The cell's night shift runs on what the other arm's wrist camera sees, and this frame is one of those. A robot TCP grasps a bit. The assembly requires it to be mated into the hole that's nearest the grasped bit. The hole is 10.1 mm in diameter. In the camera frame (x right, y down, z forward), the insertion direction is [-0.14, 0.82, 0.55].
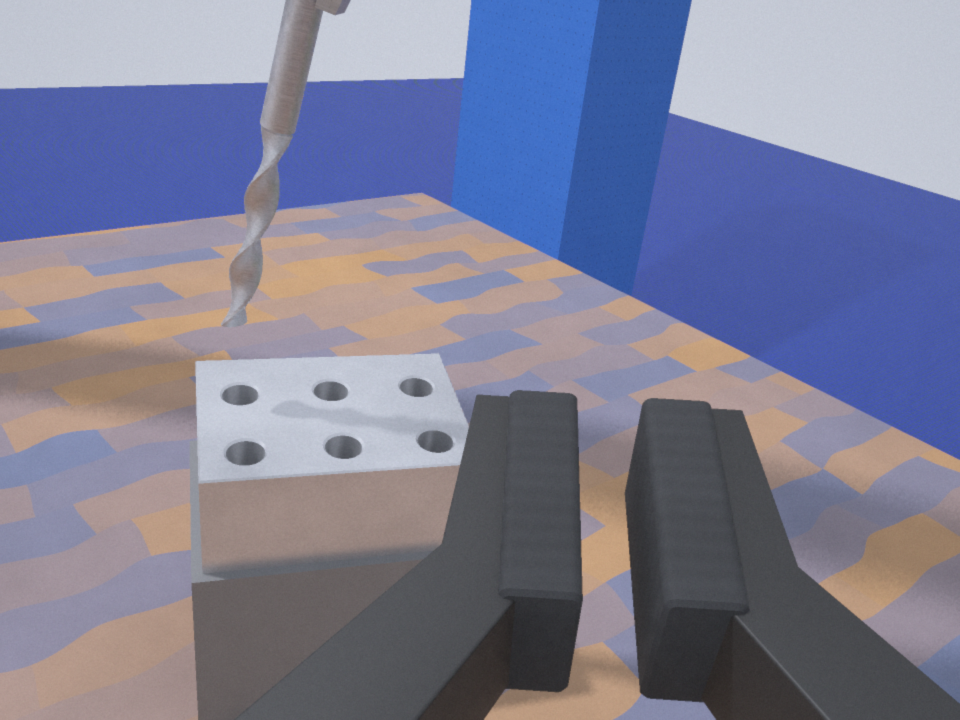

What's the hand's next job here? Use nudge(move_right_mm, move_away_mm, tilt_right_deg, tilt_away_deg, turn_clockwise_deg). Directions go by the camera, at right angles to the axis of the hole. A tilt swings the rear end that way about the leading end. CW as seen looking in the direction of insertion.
nudge(1.5, 2.0, -11, 0, 0)
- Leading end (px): (234, 322)
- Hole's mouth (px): (240, 393)
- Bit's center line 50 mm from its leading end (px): (272, 149)
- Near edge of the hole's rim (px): (240, 404)
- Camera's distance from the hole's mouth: 26.3 cm
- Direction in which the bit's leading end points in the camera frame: [-0.32, 0.80, 0.50]
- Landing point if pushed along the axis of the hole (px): (235, 397)
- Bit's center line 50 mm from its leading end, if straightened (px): (231, 143)
